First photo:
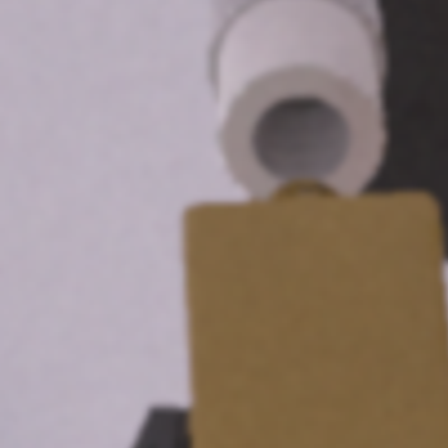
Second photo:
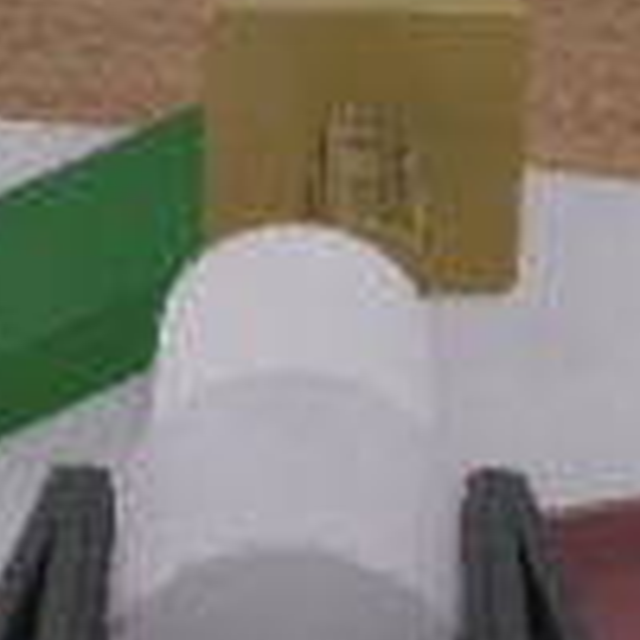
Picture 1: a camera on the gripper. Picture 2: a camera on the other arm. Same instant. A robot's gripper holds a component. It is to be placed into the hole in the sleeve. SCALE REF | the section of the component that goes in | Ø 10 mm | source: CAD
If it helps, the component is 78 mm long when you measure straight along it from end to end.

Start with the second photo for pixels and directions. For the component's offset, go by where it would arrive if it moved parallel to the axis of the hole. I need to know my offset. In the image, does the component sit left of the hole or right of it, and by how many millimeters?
Right of it, 5.2 mm

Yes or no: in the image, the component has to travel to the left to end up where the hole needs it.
Yes
